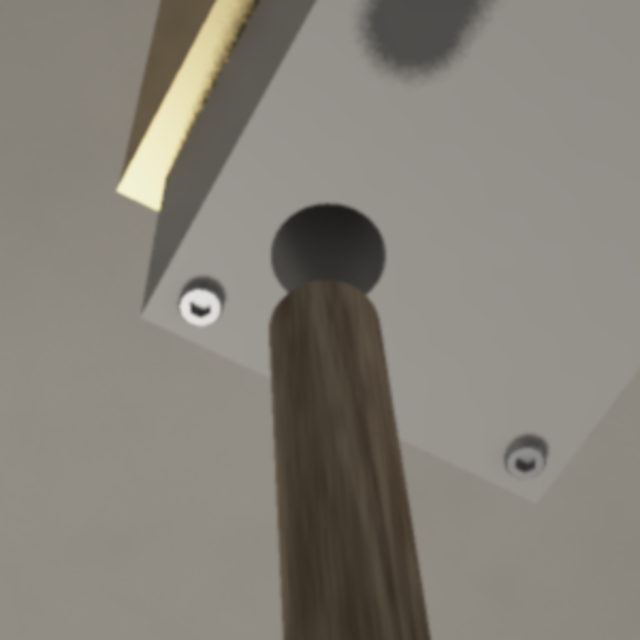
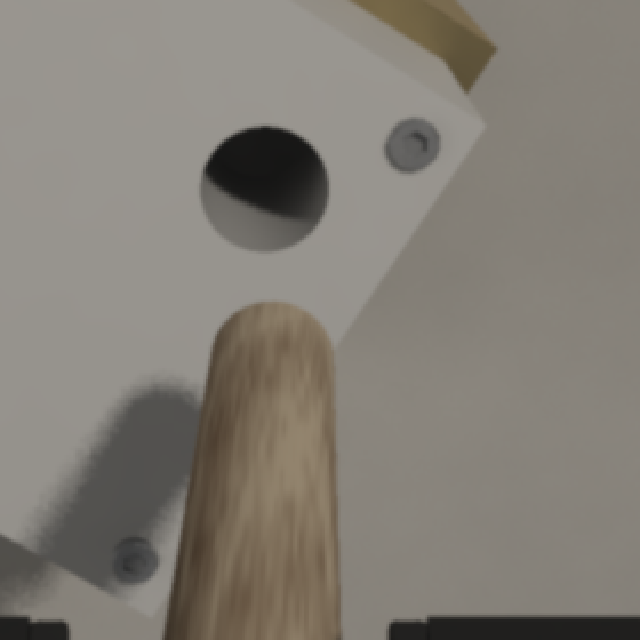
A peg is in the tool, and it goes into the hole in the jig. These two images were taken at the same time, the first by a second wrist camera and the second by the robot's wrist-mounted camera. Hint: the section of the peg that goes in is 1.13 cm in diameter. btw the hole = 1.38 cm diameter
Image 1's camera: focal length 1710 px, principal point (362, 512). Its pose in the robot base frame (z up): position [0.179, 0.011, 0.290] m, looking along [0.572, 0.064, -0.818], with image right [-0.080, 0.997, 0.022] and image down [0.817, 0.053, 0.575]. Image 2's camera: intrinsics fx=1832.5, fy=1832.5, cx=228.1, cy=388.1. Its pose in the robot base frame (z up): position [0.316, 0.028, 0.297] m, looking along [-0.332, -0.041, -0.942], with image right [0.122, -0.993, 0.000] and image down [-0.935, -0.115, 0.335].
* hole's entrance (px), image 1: (328, 256)
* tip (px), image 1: (324, 330)
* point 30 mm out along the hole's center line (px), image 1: (330, 386)
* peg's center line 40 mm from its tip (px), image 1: (348, 565)
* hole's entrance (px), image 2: (264, 190)
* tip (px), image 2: (272, 360)
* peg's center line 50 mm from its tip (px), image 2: (254, 610)
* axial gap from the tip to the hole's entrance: 32.6 mm
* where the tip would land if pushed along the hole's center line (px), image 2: (265, 263)
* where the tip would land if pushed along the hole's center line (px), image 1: (323, 193)

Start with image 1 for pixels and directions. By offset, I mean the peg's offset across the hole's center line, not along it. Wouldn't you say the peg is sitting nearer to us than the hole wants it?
Yes

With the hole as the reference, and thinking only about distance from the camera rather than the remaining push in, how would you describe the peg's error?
Closer to the camera than the target

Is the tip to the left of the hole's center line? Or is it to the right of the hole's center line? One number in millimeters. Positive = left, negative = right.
0.5

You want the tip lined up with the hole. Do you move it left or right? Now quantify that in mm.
right, 0.5 mm

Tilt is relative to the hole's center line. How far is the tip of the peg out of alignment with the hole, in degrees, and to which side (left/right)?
3 degrees, left

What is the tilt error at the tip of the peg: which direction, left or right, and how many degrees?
Left, 3°

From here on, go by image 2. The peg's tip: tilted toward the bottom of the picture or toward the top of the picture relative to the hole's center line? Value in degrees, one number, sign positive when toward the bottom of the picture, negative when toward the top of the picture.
0
